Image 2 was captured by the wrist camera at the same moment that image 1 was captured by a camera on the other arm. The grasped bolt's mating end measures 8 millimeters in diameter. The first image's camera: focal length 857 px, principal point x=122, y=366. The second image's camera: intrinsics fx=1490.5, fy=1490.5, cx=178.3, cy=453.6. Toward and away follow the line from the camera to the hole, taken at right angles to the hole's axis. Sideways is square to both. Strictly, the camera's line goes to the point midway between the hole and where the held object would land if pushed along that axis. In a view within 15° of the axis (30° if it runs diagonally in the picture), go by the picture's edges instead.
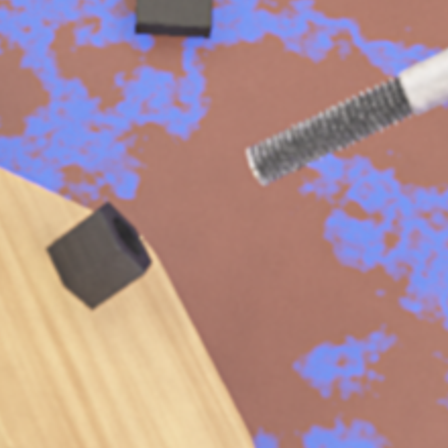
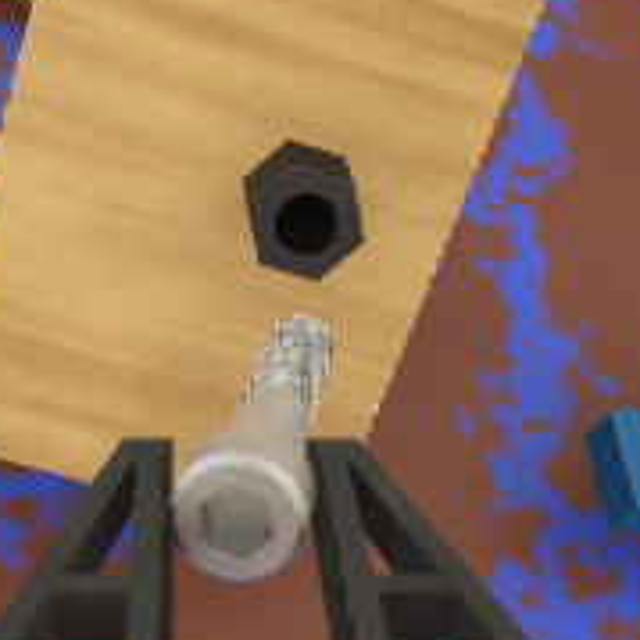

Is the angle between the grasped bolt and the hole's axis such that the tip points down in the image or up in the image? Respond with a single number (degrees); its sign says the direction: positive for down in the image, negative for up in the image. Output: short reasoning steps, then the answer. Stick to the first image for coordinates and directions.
Tip at x=256, y=167
30 mm back along its center line: x=414, y=90
If it were straight, that would be at x=401, y=64
The difference has a component of 28.6 px down in the image
At about 5.86 px/mm, that's 28.6 / 5.86 = 4.9 mm
Its tail end leans asin(4.9 / 30) = 9° that way, so its tip points up in the image
Answer: -9

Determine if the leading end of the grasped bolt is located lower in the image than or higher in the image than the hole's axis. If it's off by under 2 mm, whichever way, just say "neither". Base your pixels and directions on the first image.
lower

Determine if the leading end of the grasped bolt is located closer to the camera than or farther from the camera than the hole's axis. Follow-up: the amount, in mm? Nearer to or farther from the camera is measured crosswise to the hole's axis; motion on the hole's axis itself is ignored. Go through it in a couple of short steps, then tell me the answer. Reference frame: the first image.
The first image: tip at x=256, y=167, hole at x=127, y=236
The second image: tip at x=301, y=345, hole at x=306, y=224
Let g be the gap along the axis, d the offset away from the first image's camera, and s the offset downward in the first image
s ≈ 3.4 mm
In the first image it looks 26.9 mm out along the axis: 0.96 g + 0.29 d = 26.9
In the second image it looks 14.0 mm out along the axis: 0.31 g + 0.94 d - 0.14 s = 14.0
Solving: g = 26.0 mm, d = 6.8 mm
Answer: farther, 6.8 mm

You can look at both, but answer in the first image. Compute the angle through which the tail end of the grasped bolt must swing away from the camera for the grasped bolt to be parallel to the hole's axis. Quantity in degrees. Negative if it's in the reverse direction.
+8
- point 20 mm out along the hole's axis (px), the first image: x=213, y=174
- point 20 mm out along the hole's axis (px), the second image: x=319, y=273
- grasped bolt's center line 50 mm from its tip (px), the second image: x=246, y=494
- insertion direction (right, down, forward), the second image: [0.00, -0.44, 0.90]
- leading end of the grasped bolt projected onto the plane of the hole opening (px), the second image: x=286, y=274
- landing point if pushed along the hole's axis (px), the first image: x=145, y=245
